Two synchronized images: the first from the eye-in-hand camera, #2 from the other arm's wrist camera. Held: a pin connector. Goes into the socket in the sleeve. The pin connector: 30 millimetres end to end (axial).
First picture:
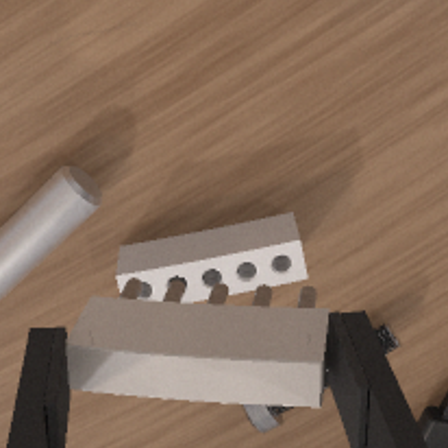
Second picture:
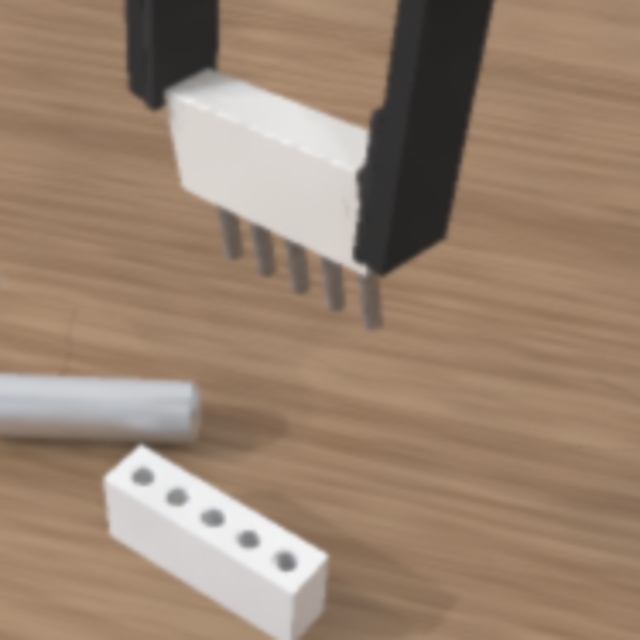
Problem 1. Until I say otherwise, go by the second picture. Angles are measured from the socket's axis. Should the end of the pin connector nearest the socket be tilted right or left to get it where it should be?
left

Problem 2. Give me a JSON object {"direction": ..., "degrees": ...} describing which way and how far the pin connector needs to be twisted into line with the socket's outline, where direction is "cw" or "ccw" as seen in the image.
{"direction": "ccw", "degrees": 10}

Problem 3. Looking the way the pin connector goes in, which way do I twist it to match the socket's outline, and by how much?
Counterclockwise, 10°

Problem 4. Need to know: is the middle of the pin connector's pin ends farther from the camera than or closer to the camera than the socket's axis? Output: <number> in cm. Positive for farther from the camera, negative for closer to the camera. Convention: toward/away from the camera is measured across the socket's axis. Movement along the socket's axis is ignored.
1.23

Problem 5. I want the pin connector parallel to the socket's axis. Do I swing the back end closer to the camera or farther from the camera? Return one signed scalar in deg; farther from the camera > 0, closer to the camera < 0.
-7
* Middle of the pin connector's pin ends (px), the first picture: (220, 290)
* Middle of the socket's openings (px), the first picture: (212, 278)
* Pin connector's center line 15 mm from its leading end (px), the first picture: (206, 331)
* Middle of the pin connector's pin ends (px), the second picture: (301, 288)
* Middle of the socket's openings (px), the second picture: (213, 516)
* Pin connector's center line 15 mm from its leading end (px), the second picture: (289, 205)
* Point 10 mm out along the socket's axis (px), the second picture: (212, 479)
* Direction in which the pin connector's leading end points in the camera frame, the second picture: [0.10, 0.72, 0.68]
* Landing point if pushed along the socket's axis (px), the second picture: (292, 465)
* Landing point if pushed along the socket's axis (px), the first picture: (213, 203)

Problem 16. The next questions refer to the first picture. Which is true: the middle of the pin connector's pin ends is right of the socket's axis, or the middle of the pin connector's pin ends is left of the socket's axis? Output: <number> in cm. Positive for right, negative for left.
0.15

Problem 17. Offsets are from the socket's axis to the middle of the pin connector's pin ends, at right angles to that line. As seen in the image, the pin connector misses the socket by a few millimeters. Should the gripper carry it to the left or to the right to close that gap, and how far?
To the left, 1.5 mm
